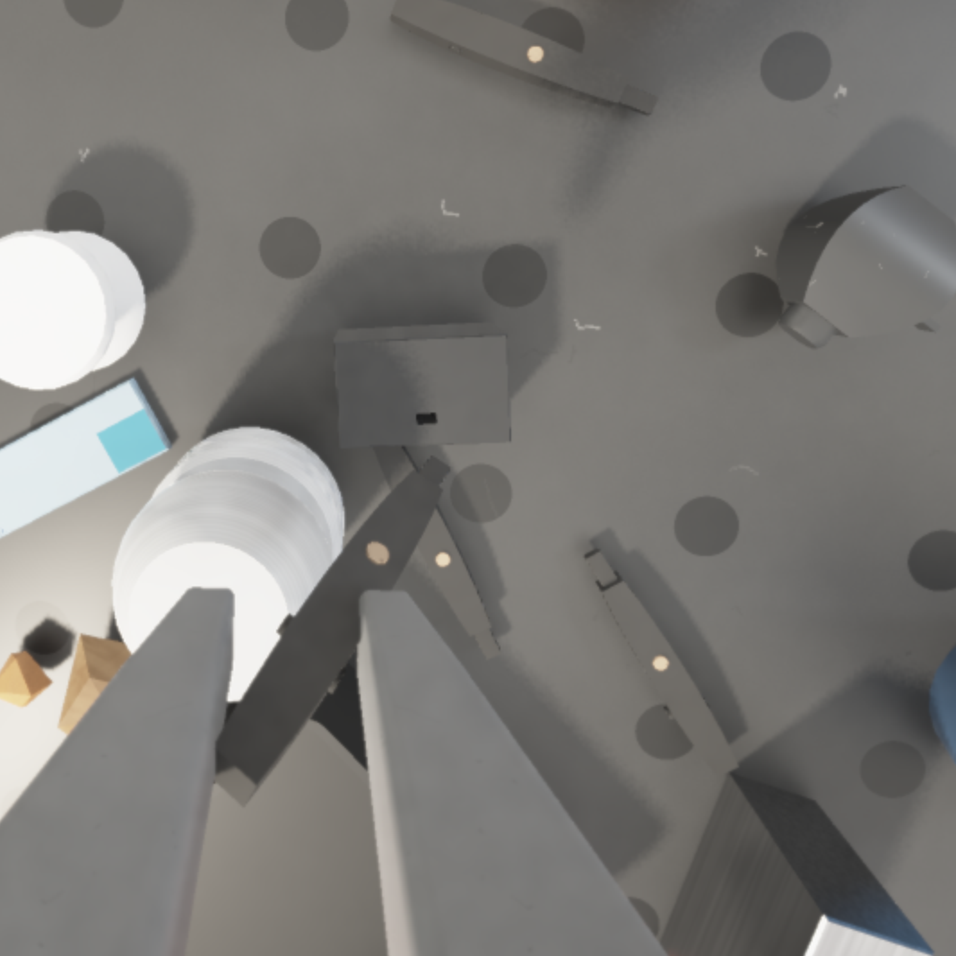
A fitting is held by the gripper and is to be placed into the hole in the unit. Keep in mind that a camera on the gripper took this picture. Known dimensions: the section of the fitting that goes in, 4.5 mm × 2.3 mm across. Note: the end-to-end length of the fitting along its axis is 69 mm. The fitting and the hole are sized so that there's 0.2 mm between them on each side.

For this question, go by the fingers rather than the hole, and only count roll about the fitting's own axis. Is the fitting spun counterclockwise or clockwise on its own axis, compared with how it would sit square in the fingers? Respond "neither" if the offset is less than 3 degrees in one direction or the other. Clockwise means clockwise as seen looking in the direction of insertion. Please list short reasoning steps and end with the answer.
Across its leading end, its midline runs from (429, 458) to (449, 471)
Square in the fingers, that would run from (428, 461) to (450, 468)
So it's rolled about 19° clockwise
Answer: clockwise
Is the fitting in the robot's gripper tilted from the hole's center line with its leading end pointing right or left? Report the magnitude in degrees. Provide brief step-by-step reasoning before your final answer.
Leading end at (439, 465)
50 mm back along its center line: (310, 654)
If it were straight, that would be at (478, 603)
The difference has a component of 182.4 px left
At about 7.77 px/mm, that's 182.4 / 7.77 = 23.5 mm
Its tail end leans asin(23.5 / 50) = 28° that way, so its leading end points right
Answer: 28 degrees right
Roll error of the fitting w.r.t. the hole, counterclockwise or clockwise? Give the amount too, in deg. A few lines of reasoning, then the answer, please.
Across its leading end, its midline runs from (429, 458) to (449, 471)
Matched to the hole, that would run from (428, 463) to (450, 466)
So it's rolled about 29° clockwise
Answer: 29 degrees clockwise
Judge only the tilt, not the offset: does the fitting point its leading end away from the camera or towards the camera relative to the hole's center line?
towards
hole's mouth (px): (427, 418)
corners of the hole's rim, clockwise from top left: (416, 413), (437, 412), (437, 424), (416, 424)
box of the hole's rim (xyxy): [416, 412, 437, 424]
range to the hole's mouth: 16.5 cm
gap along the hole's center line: 29.7 mm
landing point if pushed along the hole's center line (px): (427, 423)
